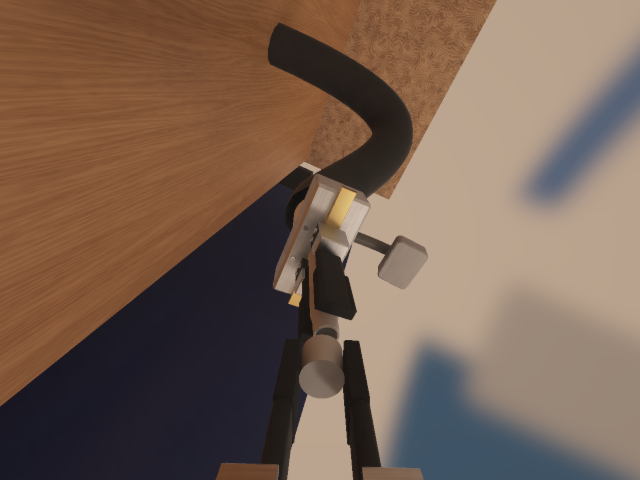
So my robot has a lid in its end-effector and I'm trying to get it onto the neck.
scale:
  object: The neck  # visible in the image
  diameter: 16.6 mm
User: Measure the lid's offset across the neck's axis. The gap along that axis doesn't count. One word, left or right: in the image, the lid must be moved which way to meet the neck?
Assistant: right

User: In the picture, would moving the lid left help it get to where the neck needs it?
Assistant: No

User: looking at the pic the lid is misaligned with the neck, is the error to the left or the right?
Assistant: to the left

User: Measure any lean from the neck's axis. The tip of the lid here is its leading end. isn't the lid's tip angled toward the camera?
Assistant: no

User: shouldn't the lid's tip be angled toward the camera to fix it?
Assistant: yes

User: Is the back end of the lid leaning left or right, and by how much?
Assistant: Left, 3°

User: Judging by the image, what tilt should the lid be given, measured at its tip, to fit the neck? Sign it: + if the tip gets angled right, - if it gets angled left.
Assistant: -3°
